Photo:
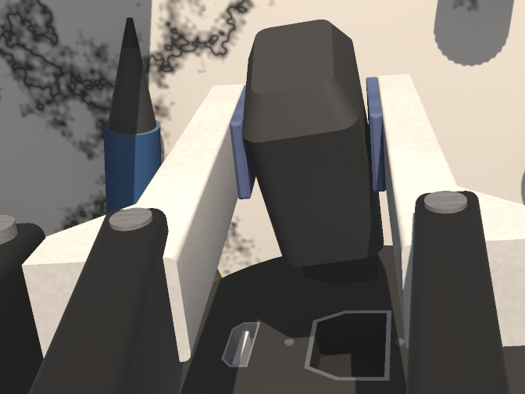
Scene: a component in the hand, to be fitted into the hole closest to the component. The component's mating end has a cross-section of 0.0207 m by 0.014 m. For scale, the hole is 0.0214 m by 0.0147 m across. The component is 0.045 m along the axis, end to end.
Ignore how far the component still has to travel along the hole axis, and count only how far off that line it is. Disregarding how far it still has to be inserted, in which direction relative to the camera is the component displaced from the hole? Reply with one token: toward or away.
away
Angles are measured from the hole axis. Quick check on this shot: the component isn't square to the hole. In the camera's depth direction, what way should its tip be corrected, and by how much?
Toward the camera, 20°
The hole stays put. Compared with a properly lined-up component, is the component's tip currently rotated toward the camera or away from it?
The tip is rotated 20° away from the camera.
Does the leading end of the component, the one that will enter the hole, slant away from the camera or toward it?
away
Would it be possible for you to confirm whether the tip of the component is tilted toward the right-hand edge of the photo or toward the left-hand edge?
It is tilted toward the right-hand edge.
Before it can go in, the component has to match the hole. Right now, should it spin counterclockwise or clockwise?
clockwise
